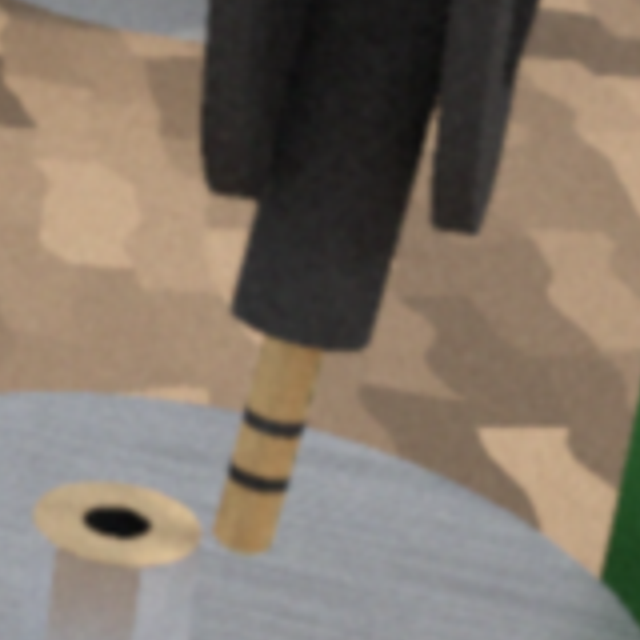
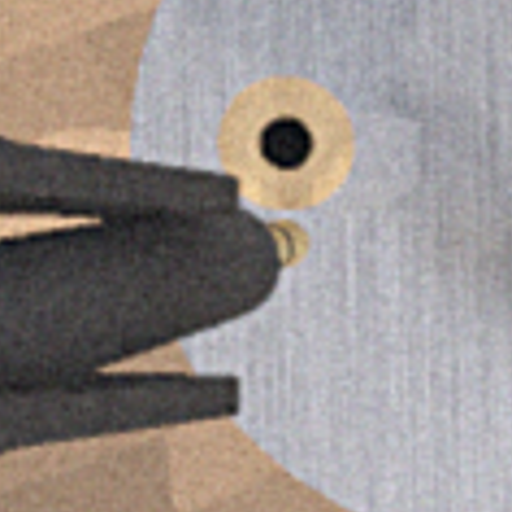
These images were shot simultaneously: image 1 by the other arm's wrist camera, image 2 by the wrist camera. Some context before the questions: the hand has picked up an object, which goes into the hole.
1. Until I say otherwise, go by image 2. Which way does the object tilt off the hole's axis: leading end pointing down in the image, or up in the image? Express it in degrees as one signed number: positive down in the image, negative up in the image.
-5
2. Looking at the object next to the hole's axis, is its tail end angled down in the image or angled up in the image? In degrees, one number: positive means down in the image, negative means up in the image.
5
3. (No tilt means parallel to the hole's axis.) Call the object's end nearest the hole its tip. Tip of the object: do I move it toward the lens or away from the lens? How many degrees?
Toward the lens, 7°
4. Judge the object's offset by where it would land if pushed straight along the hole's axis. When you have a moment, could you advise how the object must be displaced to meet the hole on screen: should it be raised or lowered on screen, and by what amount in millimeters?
Raised, 7.2 mm
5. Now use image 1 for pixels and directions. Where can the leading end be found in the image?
(239, 546)
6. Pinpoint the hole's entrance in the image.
(116, 522)
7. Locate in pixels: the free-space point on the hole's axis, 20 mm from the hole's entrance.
(156, 211)
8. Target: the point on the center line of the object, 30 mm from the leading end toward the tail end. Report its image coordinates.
(372, 53)
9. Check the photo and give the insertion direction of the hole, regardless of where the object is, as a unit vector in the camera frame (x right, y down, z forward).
[-0.04, 0.92, 0.39]
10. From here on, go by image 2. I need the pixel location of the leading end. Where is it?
(287, 242)
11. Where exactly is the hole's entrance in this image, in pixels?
(286, 143)
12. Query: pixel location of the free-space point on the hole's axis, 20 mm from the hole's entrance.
(138, 126)
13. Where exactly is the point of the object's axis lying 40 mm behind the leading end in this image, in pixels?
(30, 311)
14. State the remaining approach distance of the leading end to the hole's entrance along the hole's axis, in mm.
0.3 mm
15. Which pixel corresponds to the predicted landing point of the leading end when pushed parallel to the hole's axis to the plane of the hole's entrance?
(289, 242)
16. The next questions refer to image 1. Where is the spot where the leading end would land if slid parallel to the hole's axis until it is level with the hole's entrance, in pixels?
(239, 551)
